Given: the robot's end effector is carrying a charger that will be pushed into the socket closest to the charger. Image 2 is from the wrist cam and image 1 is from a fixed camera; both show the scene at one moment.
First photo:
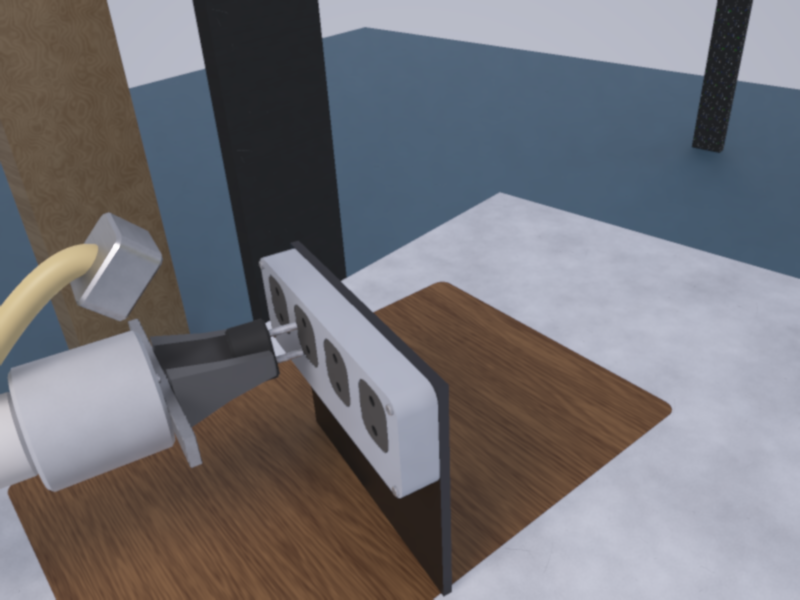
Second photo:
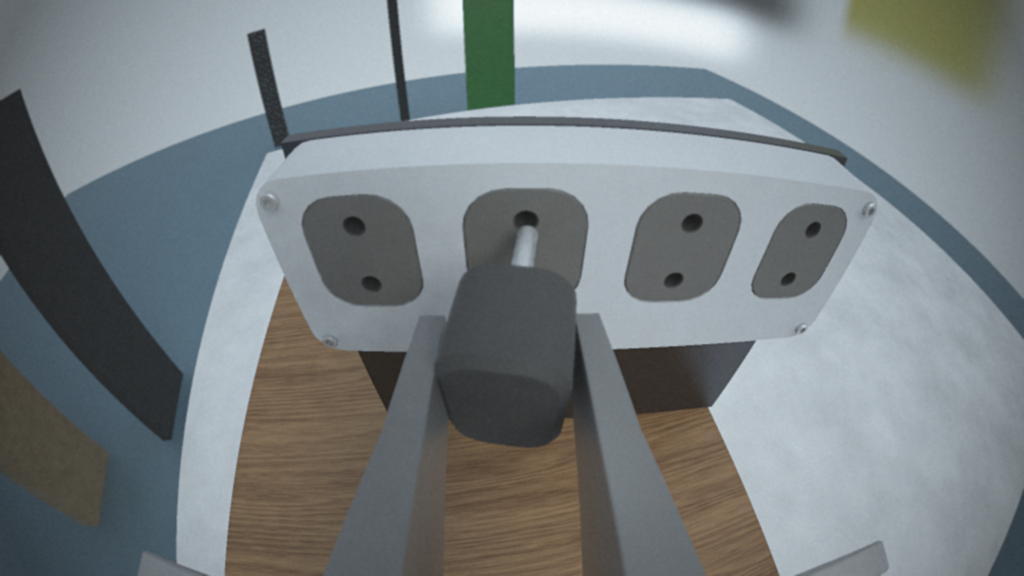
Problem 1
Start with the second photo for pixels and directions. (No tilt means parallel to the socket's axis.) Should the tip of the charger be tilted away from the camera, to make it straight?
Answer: Yes

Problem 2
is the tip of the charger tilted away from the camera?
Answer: no

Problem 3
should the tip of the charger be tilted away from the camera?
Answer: yes

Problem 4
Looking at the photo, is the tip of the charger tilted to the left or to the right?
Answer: To the right.
